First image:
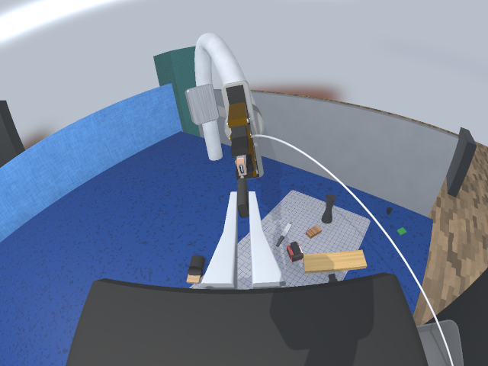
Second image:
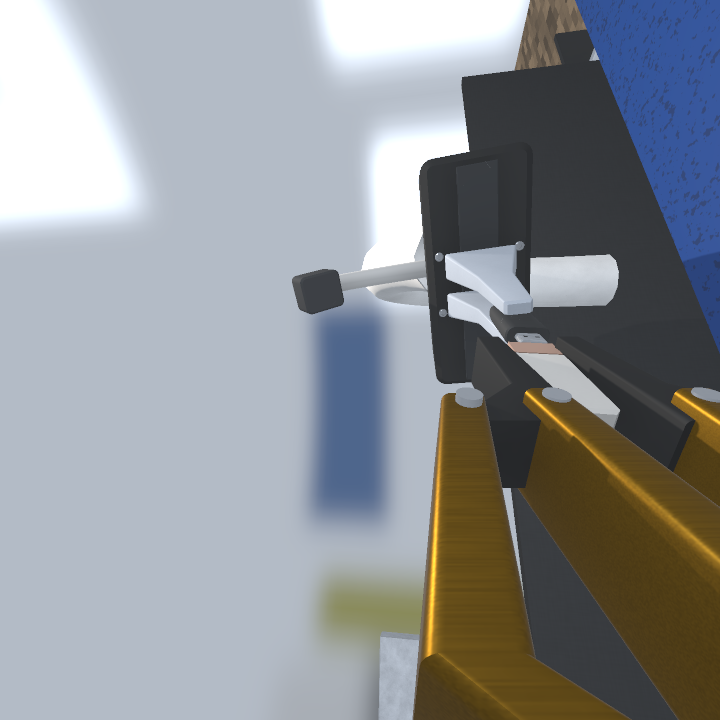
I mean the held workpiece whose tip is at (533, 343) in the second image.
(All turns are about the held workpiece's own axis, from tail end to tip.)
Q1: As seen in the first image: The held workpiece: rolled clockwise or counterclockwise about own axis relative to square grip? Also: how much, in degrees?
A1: Counterclockwise, 9°

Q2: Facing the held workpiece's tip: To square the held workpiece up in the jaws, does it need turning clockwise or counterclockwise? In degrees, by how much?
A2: Counterclockwise, 9°
